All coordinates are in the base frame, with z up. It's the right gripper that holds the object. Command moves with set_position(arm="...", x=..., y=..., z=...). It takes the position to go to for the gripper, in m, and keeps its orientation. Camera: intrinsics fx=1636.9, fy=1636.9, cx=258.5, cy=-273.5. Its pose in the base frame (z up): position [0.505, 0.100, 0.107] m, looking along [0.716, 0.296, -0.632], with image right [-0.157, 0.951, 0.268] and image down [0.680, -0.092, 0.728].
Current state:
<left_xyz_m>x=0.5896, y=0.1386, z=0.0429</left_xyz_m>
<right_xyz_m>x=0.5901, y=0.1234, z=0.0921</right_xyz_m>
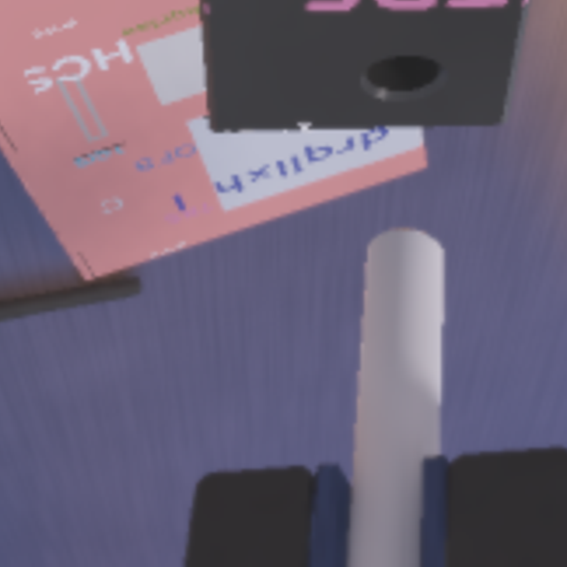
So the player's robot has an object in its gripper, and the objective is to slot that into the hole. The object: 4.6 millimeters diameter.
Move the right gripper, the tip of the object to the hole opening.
set_position(arm="right", x=0.5905, y=0.1273, z=0.0807)
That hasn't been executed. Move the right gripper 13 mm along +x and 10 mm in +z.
set_position(arm="right", x=0.6031, y=0.1234, z=0.1021)
